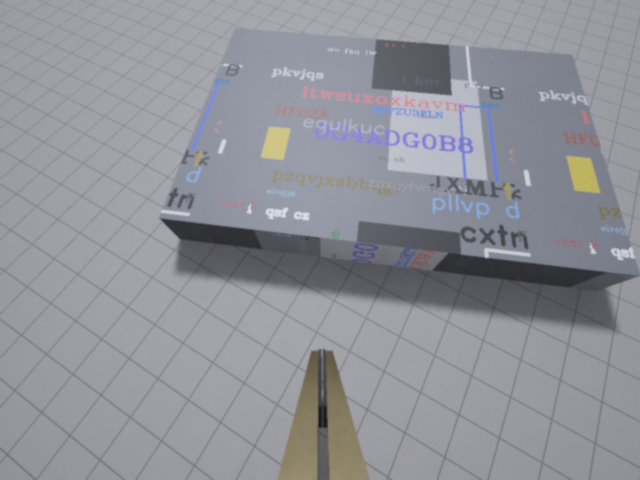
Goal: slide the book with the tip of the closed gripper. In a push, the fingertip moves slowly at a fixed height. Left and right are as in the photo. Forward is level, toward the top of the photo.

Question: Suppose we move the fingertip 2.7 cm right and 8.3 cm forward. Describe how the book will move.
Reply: It slides along with almost no turn.

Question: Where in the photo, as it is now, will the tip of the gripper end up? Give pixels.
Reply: [380, 165]

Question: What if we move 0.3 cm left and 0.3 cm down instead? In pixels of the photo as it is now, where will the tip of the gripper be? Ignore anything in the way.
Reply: [312, 359]

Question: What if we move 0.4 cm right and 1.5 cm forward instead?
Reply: [333, 314]
